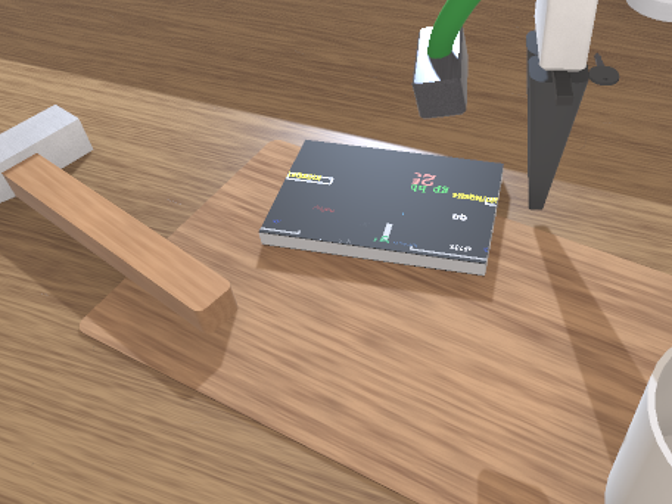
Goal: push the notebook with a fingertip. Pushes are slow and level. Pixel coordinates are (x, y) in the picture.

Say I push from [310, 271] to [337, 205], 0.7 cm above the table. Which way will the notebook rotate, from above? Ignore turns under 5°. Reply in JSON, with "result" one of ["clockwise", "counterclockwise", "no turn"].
{"result": "clockwise"}
